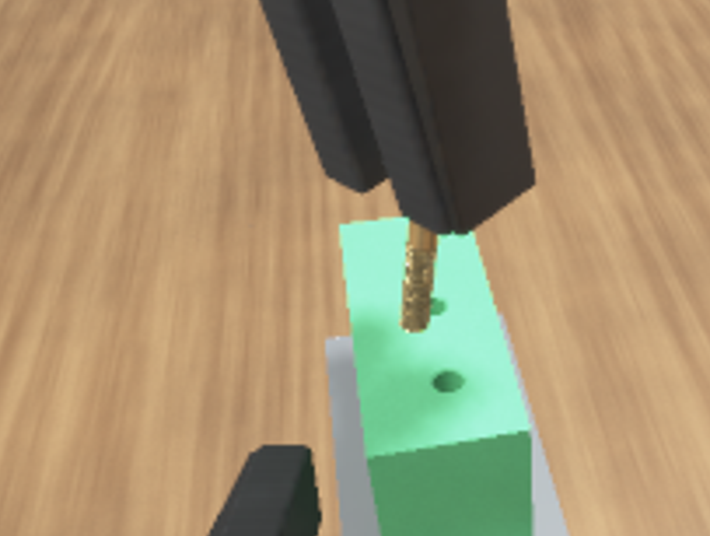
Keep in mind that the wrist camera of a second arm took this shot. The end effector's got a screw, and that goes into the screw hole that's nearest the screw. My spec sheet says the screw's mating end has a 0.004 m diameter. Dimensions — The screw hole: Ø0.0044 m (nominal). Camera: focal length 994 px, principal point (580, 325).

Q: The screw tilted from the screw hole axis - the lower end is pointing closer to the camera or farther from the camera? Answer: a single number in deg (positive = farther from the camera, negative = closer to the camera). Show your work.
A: Lower end at (414, 325)
10 mm back along its center line: (420, 259)
If it were straight, that would be at (406, 264)
The difference has a component of 5.4 px farther from the camera
At about 4.71 px/mm, that's 5.4 / 4.71 = 1.1 mm
Its top leans asin(1.1 / 10) = 6° that way, so its lower end points closer to the camera
=> -6
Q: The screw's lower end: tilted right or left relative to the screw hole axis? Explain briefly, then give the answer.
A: Lower end at (414, 325)
10 mm back along its center line: (420, 259)
If it were straight, that would be at (406, 264)
The difference has a component of 14.7 px right
At about 8.06 px/mm, that's 14.7 / 8.06 = 1.8 mm
Its top leans asin(1.8 / 10) = 10° that way, so its lower end points left
=> left
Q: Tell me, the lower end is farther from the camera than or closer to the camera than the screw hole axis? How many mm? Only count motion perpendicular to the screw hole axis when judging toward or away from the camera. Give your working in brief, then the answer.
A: Lower end at (414, 325), screw hole at (448, 380)
Gap along the axis ≈ 10.6 mm
Pushed straight in, it lands at (421, 384)
Its miss has a component of 1.1 px closer to the camera
Scale that way ≈ 4.93 px/mm
Offset = 1.1 / 4.93 = 0.2 mm
=> closer, 0.2 mm
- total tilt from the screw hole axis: 12°
